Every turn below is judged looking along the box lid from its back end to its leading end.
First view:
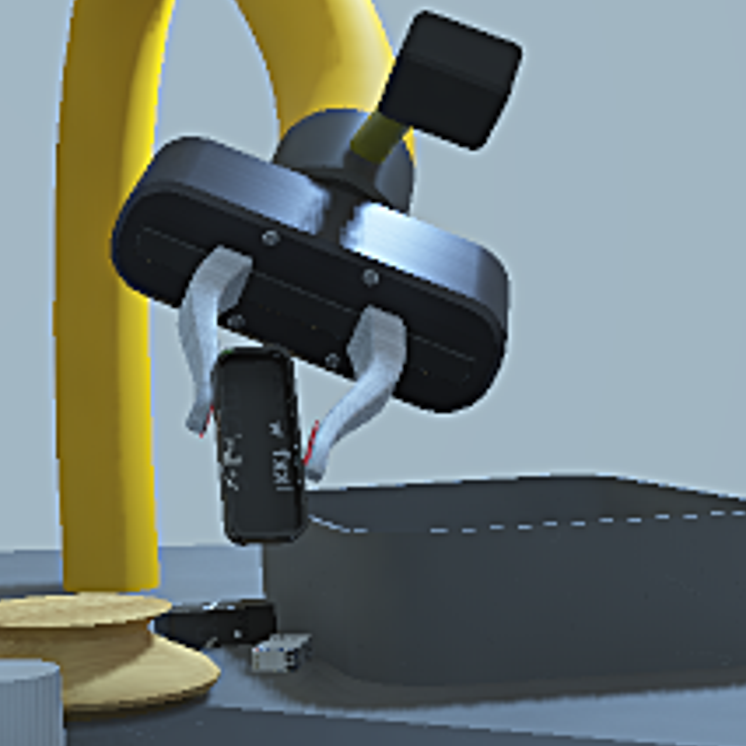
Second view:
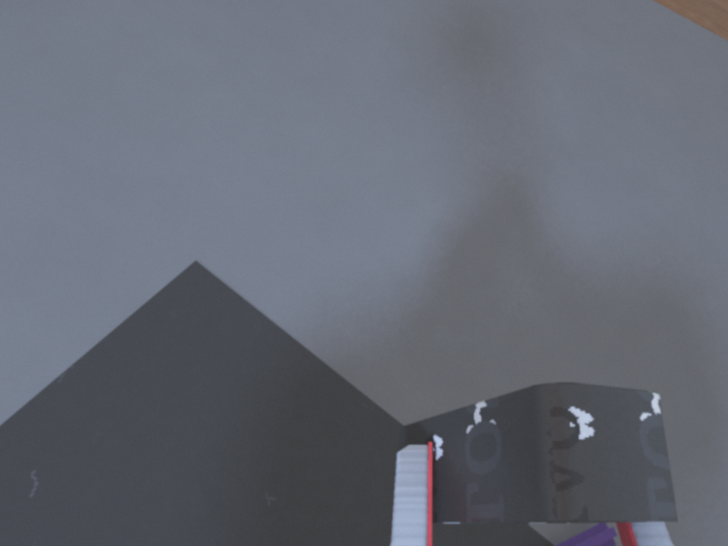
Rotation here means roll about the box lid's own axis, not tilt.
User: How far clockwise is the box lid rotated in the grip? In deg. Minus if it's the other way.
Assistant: 27
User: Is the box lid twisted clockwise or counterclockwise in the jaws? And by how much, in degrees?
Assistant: clockwise, 27°
